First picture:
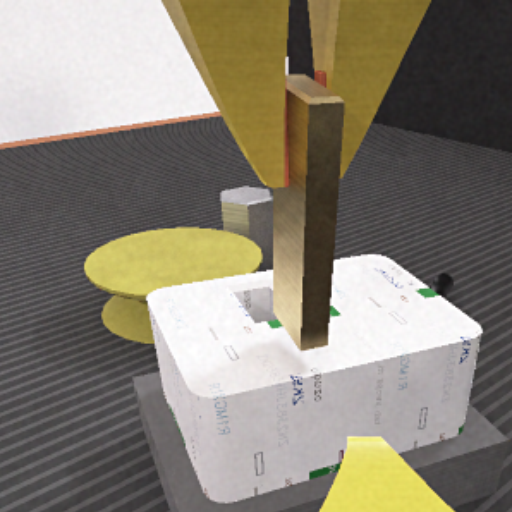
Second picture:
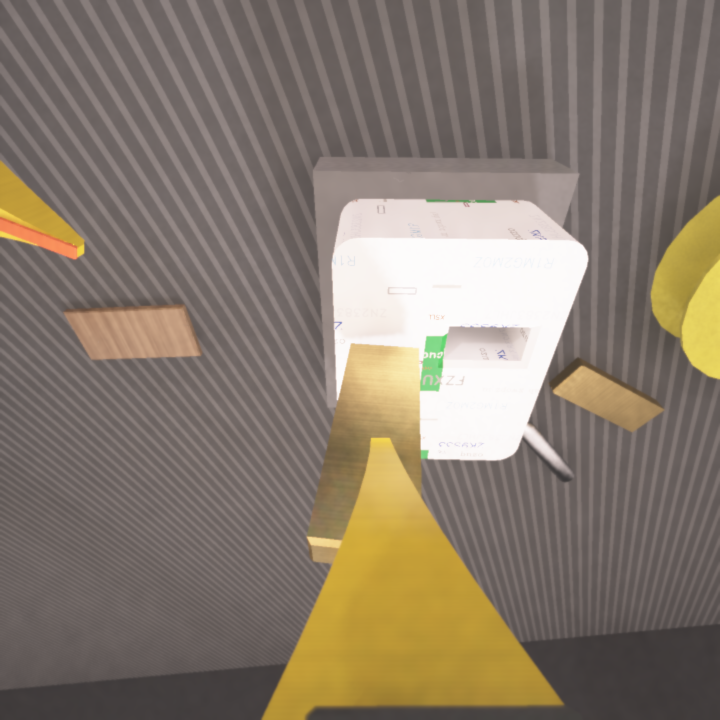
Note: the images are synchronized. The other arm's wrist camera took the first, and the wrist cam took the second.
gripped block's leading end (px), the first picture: (299, 331)
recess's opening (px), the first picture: (263, 299)
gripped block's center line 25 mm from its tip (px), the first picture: (302, 253)
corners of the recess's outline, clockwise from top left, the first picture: (232, 287), (268, 281), (296, 312), (256, 320)
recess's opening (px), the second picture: (487, 347)
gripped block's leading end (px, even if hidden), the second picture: (384, 354)
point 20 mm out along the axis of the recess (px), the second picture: (503, 387)
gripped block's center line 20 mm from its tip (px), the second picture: (380, 396)
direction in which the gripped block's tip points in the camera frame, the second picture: [0.11, -0.61, 0.79]
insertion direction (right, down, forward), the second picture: [0.02, -0.61, 0.79]
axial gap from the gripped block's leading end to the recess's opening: 5.3 mm
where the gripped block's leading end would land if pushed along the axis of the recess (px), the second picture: (383, 344)
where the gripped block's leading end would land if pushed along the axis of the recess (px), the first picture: (299, 346)
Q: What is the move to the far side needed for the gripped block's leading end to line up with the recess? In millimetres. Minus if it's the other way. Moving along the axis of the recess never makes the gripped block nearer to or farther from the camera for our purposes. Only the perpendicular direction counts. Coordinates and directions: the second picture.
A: 10.8
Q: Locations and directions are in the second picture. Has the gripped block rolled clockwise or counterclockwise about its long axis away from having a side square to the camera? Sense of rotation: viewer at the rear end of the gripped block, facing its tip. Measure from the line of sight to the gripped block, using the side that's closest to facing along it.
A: counterclockwise
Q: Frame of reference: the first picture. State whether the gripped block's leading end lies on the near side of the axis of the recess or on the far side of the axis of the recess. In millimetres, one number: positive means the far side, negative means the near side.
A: -32.7
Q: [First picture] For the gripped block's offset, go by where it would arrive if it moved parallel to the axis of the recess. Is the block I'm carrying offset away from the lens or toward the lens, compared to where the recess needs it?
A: It's offset toward the lens.
